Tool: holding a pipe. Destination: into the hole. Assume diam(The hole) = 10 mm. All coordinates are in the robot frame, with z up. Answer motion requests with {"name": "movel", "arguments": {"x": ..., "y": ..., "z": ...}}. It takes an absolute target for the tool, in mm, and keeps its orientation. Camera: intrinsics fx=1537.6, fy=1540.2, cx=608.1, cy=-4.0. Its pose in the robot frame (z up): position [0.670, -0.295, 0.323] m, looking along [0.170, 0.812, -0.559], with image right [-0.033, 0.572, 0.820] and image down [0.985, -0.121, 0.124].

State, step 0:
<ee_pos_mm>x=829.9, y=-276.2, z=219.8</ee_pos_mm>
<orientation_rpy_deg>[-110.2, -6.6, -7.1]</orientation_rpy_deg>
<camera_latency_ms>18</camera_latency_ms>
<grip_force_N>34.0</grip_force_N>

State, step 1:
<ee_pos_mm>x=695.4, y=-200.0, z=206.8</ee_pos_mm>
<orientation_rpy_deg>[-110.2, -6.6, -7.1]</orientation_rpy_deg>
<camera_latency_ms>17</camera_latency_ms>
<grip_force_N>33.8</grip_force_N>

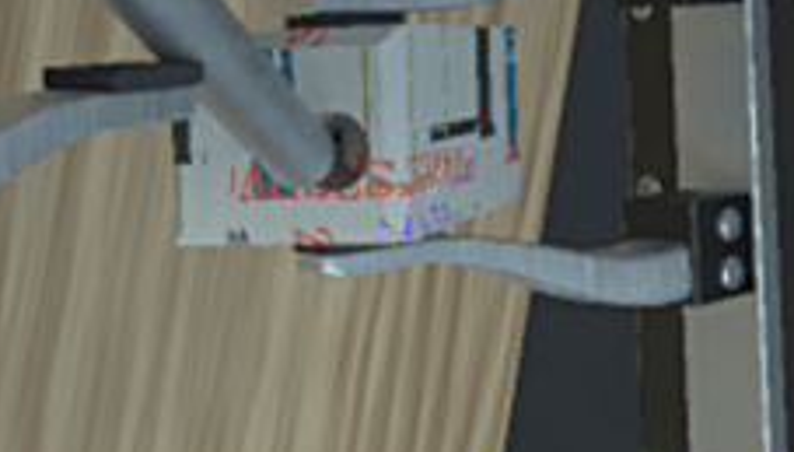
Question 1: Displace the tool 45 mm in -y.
{"name": "movel", "arguments": {"x": 695.4, "y": -245.0, "z": 206.8}}

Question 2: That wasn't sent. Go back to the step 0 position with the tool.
{"name": "movel", "arguments": {"x": 829.9, "y": -276.2, "z": 219.8}}
